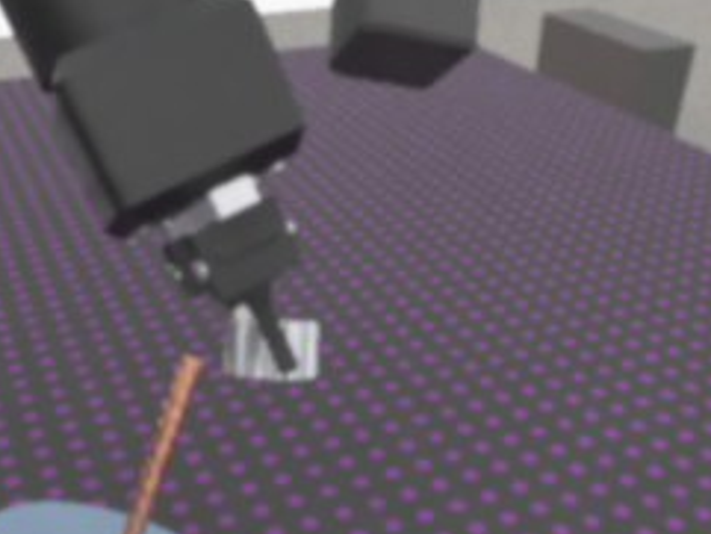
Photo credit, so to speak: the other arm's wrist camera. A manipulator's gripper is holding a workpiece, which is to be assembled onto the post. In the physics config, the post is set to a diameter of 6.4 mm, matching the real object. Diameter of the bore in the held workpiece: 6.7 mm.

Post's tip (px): (193, 359)
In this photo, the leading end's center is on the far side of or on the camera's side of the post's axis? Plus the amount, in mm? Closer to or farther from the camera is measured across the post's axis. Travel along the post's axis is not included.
Hard to tell from this view: probably between 14 mm to the camera's side and 6 mm to the far side. A closer look or another angle would help.
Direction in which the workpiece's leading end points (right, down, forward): [-0.05, 0.98, 0.21]
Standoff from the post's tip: 6 mm
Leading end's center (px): (270, 374)
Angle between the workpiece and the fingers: 28°
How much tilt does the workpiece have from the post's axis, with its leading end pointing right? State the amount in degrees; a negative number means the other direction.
18
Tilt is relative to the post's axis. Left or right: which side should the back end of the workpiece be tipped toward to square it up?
Right
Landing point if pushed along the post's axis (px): (263, 392)
